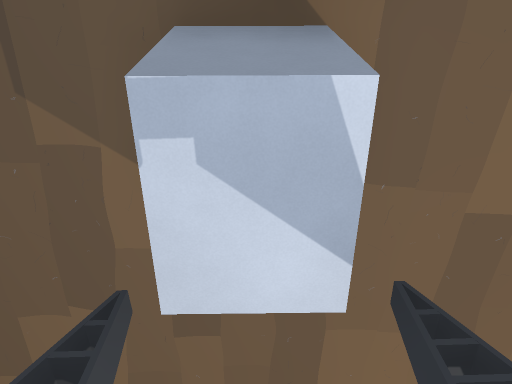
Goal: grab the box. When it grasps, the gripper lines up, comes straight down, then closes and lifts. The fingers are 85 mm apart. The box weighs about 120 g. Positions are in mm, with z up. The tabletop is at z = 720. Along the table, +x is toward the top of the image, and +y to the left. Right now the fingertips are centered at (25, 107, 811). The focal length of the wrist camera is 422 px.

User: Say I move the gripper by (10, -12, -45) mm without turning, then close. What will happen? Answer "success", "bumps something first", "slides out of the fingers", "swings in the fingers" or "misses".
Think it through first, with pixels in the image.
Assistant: Open fingertips: (182, 202) and (391, 195)
Their height above the table: 46 mm
Way in: a finger hits the box at (158, 273).
Answer: bumps something first
